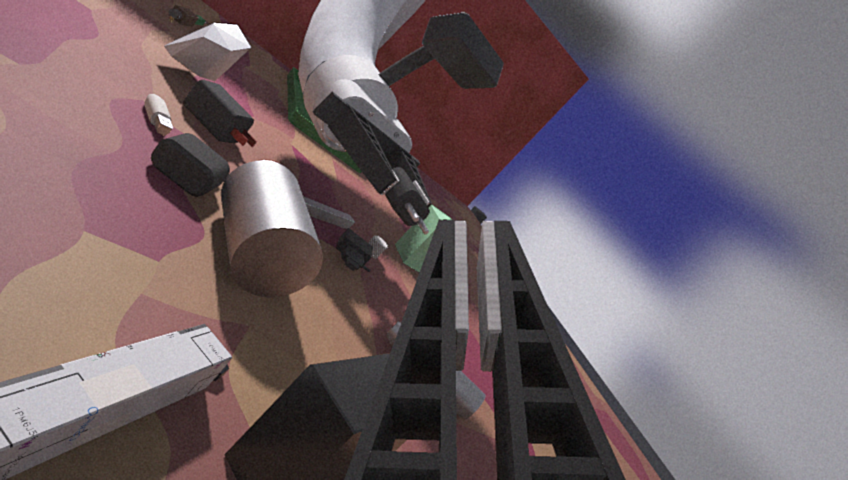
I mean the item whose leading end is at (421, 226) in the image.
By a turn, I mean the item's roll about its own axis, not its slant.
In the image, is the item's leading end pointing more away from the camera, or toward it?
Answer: Toward

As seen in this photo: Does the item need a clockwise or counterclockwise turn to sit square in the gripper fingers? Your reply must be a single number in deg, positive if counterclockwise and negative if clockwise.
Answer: +13
